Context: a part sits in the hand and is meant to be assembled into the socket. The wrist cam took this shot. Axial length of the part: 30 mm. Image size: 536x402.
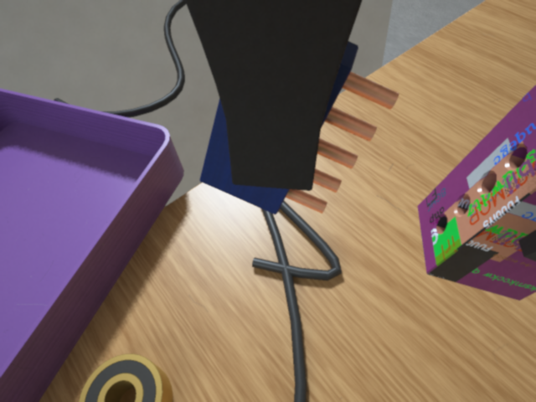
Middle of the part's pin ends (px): [354, 162]
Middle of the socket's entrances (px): [486, 182]
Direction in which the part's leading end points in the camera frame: [0.91, 0.40, 0.02]
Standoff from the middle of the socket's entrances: 27.4 mm
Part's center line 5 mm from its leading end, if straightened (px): [332, 155]
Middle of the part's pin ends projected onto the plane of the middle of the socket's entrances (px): [470, 198]
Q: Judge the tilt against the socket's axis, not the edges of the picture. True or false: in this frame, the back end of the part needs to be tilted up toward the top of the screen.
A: False
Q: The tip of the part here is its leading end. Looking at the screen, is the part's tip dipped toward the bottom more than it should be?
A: Yes
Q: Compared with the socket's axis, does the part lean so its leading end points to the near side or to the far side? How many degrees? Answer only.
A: 7° to the near side
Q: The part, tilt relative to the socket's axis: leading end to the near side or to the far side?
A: Near side
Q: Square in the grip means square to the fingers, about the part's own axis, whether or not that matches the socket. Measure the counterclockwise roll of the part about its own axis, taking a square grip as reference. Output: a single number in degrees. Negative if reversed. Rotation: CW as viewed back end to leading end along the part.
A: 3
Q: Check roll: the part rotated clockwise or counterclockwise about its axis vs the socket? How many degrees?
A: 2° counterclockwise
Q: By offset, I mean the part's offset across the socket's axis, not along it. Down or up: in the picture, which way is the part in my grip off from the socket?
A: down
